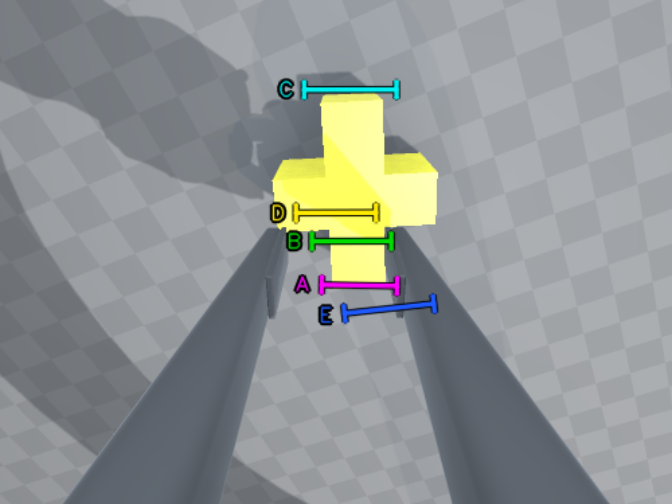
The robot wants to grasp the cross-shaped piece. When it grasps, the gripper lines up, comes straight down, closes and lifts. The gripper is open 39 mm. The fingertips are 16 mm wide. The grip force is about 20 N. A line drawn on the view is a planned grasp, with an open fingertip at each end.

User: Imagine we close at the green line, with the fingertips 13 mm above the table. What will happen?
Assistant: It's held firmly, and lifts cleanly.
